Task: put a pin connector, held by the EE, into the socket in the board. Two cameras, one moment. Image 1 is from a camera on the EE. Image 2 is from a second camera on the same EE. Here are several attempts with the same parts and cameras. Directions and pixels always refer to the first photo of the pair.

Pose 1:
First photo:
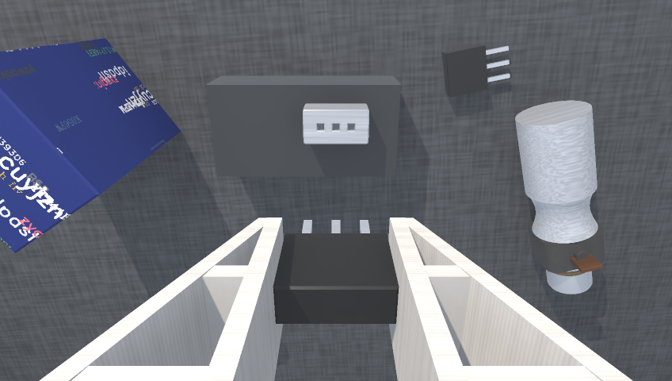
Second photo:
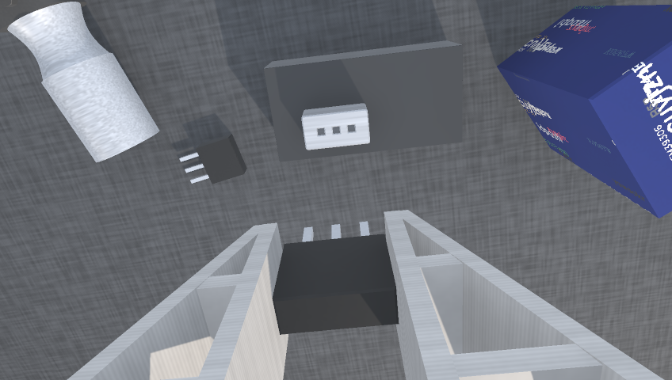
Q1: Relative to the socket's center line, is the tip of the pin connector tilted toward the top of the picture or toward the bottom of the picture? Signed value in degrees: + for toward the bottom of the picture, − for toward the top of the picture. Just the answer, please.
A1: 0
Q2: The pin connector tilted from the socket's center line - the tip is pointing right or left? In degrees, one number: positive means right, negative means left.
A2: 0
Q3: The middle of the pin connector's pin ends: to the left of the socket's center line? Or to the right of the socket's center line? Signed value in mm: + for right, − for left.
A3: 0
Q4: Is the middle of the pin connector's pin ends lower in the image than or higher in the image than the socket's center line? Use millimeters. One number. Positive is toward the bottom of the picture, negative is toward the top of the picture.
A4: 0
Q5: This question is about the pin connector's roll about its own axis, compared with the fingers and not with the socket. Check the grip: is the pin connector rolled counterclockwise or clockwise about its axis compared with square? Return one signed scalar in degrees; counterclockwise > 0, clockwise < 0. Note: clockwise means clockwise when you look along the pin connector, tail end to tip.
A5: 0
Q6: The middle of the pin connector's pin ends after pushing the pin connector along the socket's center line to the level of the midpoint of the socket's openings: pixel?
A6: [335, 127]

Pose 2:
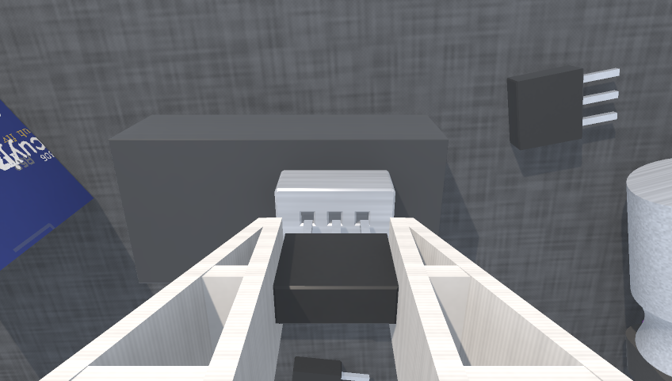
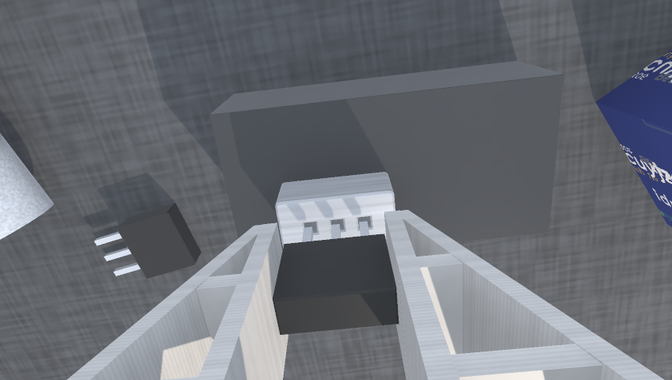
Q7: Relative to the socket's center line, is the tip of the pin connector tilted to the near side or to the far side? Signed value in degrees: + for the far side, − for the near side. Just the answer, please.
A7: 0
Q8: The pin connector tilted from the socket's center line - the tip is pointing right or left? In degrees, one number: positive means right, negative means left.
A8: 0
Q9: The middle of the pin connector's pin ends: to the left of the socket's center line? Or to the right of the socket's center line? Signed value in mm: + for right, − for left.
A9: 0
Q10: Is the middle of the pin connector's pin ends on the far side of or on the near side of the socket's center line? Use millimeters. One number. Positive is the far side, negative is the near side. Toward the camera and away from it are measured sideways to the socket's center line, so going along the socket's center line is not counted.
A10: 0
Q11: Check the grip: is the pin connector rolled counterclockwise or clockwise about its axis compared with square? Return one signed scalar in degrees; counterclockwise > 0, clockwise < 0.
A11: 0
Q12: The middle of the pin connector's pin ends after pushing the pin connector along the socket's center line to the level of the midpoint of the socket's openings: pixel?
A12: [336, 220]

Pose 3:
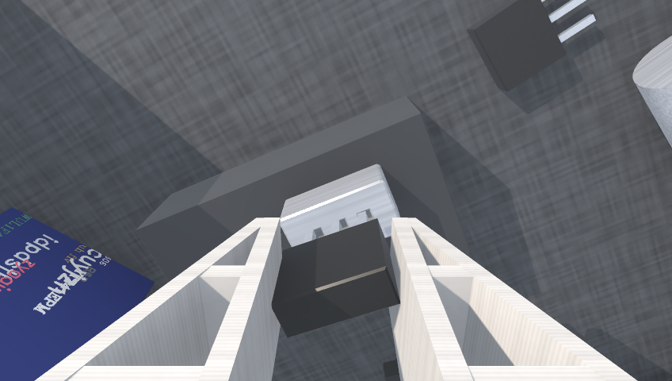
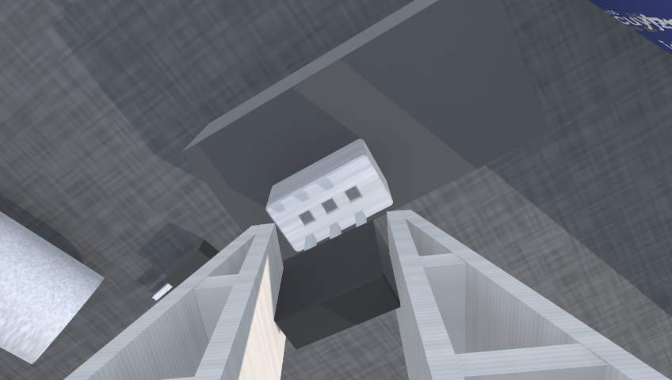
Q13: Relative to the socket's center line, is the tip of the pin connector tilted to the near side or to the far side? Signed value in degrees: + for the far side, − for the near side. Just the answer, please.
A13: 0
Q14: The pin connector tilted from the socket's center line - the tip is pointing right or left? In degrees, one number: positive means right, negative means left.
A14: 0
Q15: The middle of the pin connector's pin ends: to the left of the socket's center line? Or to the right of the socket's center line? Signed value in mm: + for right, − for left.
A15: -1
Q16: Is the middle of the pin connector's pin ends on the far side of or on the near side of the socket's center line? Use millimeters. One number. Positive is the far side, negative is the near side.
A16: -2
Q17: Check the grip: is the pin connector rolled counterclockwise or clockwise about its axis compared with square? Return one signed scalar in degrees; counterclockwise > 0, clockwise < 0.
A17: +21
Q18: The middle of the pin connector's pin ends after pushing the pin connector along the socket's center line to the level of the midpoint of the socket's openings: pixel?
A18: [336, 215]

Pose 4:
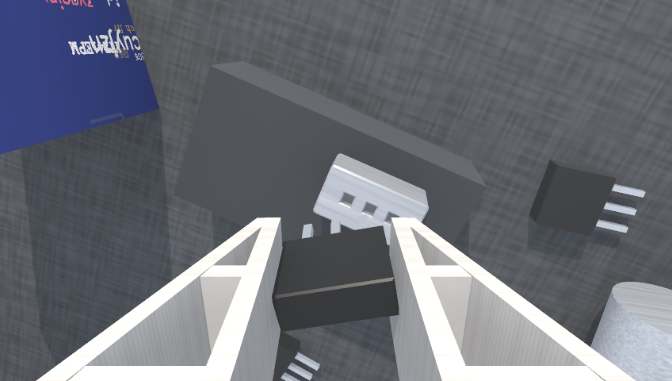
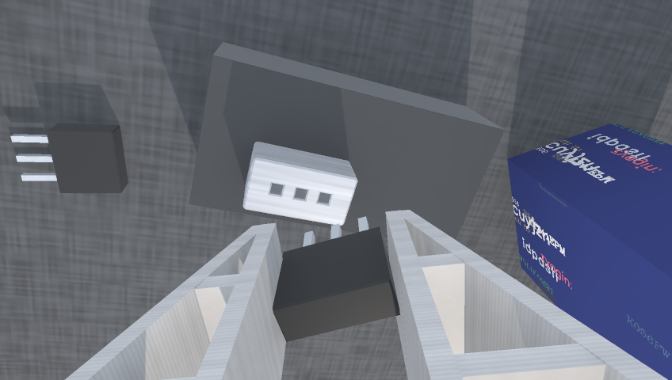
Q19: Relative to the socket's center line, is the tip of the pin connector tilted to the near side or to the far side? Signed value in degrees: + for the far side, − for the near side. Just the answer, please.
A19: -2
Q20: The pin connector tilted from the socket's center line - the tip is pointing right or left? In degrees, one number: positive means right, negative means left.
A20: -8
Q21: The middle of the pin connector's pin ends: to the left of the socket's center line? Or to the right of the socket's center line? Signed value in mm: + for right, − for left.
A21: -6
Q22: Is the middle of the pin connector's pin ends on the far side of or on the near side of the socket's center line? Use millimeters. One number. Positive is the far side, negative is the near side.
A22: -1
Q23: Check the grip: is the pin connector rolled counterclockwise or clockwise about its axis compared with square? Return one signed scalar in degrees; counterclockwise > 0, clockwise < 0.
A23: +10
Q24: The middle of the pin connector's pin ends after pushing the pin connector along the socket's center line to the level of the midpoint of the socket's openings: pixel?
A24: [343, 199]
